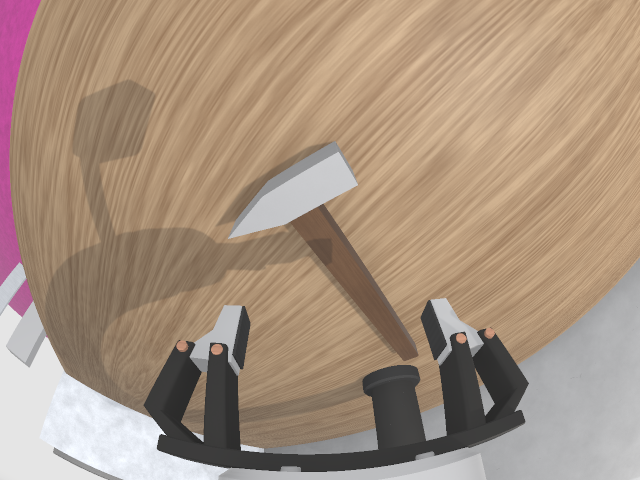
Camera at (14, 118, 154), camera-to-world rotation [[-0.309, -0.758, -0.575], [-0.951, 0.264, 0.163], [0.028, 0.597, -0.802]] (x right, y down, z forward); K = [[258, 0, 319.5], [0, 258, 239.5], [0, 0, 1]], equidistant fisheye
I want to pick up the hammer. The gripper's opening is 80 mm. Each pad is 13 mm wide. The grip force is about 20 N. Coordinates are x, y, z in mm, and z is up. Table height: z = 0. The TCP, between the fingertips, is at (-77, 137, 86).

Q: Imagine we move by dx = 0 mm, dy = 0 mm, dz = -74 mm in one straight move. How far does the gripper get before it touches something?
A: About 64 mm

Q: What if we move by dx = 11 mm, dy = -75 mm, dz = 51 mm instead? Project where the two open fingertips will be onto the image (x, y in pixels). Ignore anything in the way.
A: (472, 383) and (612, 324)

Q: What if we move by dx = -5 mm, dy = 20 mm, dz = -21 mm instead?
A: (227, 294) and (375, 293)

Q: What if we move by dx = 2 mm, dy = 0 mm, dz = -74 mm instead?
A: (267, 221) and (387, 219)

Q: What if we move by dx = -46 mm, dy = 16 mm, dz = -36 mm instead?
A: (268, 315) and (386, 312)
